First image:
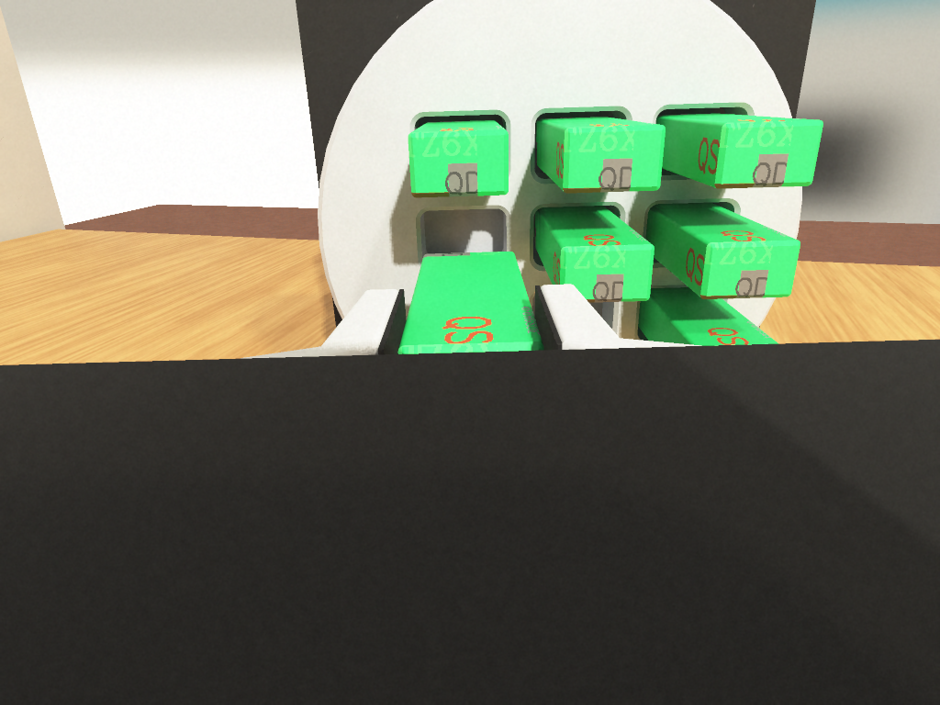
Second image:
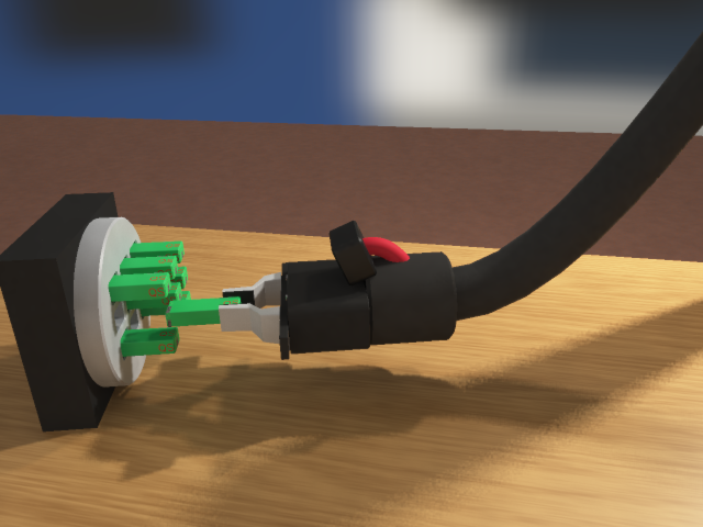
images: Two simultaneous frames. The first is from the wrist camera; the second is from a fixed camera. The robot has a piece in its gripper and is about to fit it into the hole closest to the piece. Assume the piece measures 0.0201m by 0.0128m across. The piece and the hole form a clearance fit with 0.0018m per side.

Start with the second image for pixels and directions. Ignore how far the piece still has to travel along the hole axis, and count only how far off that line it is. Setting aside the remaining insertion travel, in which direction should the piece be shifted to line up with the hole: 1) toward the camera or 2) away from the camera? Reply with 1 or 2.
1
